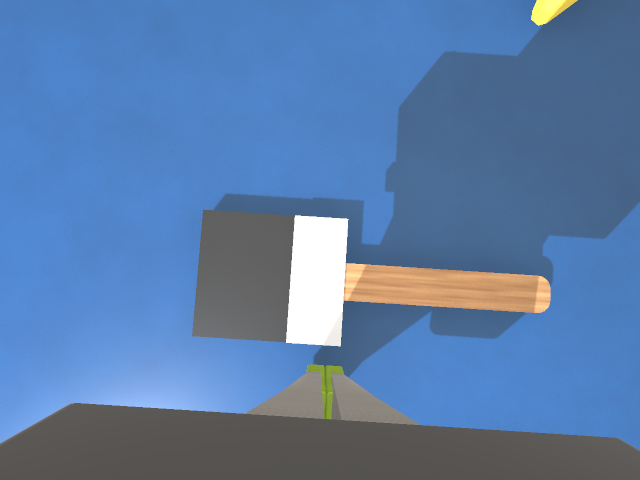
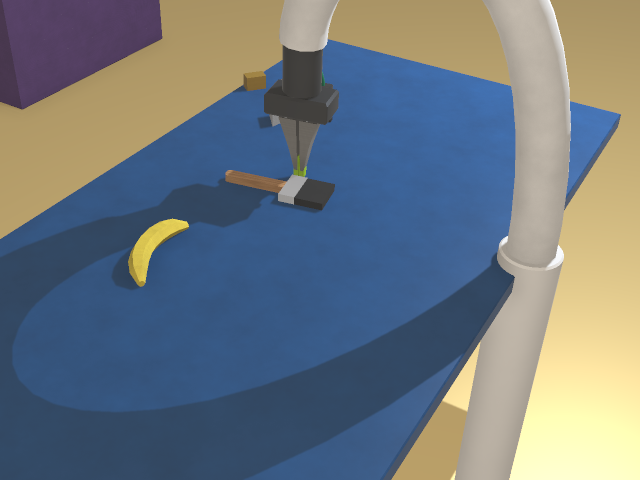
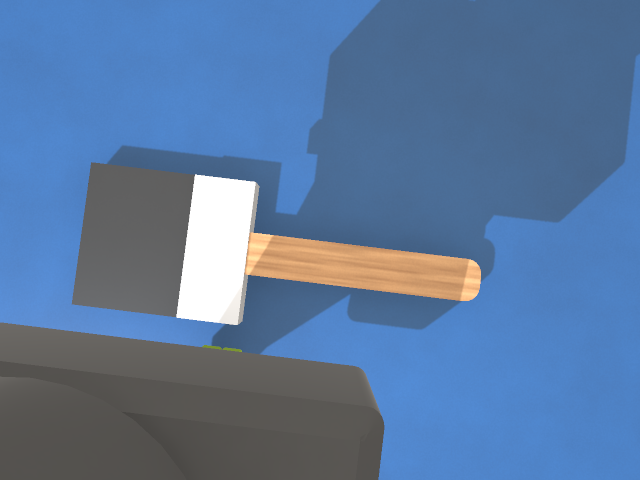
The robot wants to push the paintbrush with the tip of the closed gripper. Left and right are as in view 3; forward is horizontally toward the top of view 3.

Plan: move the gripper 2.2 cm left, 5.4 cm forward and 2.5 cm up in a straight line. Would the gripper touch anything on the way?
Yes
